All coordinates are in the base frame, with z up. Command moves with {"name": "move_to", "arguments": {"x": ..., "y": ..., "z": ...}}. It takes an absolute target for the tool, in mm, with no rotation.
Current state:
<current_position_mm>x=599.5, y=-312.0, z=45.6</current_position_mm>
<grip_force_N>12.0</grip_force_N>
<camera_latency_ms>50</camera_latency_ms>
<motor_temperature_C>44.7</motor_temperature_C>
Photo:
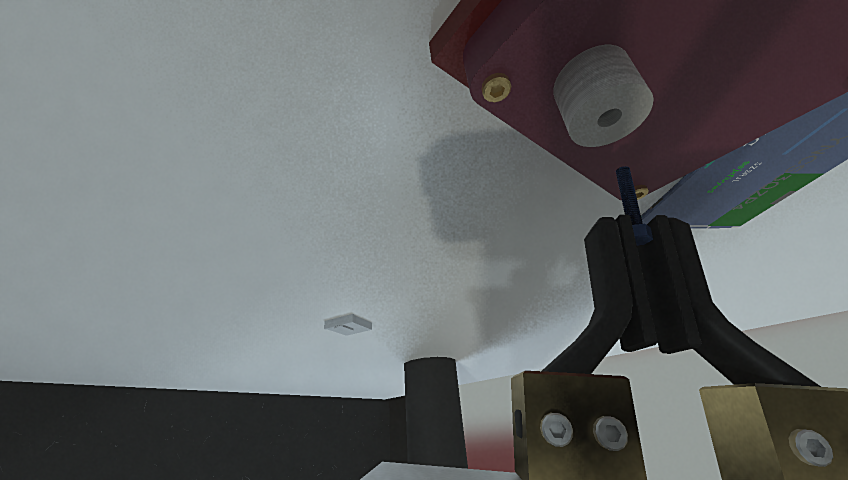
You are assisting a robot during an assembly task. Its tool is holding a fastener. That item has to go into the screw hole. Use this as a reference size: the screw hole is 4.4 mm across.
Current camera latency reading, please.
50 ms
